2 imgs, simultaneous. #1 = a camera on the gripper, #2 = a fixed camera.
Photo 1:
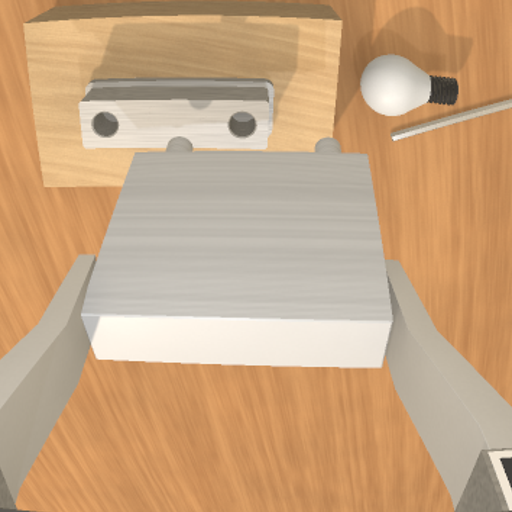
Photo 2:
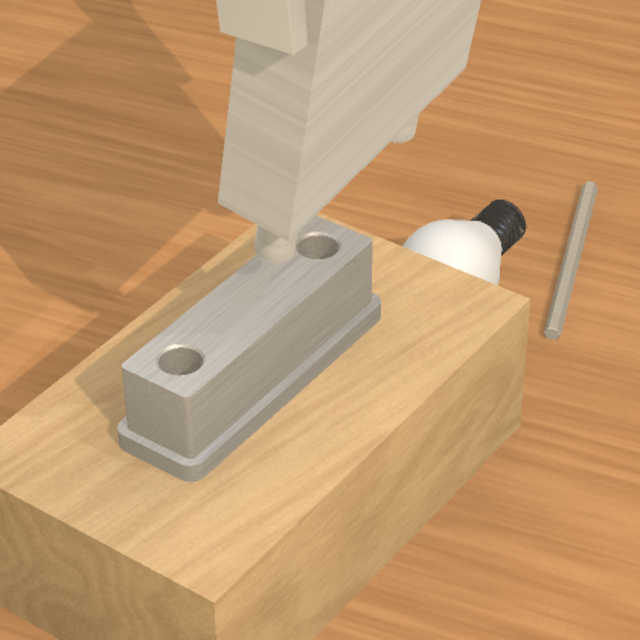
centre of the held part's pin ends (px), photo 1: [253, 146]
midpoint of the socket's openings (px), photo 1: [172, 124]
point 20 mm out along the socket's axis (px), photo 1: [164, 146]
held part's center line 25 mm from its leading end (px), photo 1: [248, 194]
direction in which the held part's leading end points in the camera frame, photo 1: [0.06, -0.73, 0.68]
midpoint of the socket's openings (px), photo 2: [251, 300]
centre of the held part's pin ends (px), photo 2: [337, 189]
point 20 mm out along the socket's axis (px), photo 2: [248, 219]
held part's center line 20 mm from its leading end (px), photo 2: [349, 115]
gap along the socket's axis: 12.9 mm
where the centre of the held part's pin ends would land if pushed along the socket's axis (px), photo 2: [337, 240]
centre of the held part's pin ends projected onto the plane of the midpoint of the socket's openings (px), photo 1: [253, 131]
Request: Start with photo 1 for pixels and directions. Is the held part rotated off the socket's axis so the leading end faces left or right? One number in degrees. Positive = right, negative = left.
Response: 1
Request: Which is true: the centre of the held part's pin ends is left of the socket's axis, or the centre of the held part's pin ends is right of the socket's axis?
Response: right
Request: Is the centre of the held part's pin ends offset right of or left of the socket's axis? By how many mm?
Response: 26.8 mm right
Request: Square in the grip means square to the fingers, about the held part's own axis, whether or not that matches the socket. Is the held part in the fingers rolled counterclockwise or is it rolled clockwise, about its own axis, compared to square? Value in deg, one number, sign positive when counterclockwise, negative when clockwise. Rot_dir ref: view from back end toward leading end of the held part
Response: 3
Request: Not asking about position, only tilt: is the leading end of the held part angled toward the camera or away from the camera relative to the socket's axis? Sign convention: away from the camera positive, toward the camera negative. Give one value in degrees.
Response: -11
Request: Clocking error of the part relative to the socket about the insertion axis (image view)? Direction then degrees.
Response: CCW 3 deg
